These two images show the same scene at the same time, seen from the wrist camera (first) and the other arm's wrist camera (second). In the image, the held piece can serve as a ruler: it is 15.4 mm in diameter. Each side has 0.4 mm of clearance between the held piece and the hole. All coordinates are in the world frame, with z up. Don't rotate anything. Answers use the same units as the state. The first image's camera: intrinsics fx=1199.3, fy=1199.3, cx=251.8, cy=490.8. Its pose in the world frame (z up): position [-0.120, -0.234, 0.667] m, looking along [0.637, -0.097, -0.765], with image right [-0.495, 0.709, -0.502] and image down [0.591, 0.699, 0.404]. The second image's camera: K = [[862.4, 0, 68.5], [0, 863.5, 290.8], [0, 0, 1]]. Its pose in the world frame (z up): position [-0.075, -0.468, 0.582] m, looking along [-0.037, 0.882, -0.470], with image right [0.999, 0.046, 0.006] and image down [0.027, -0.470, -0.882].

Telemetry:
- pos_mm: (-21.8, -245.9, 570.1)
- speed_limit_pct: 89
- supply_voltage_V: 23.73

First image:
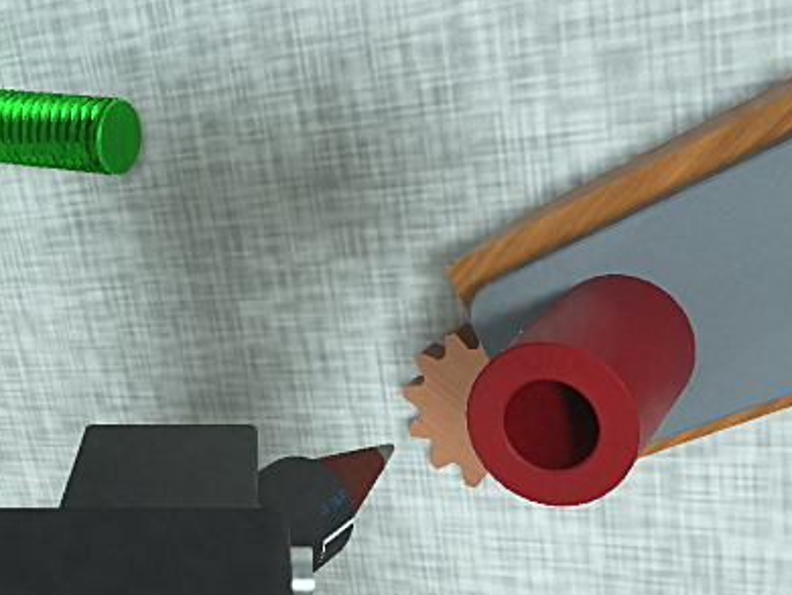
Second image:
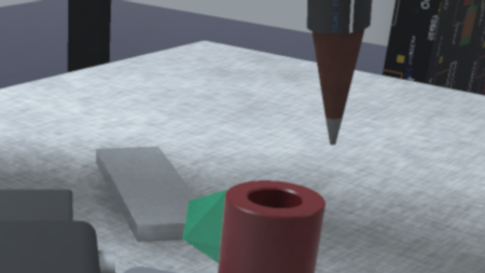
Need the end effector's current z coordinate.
570.1
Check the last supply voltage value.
23.73 V
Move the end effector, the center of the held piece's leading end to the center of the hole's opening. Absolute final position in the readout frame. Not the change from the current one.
(-32.0, -230.0, 548.1)
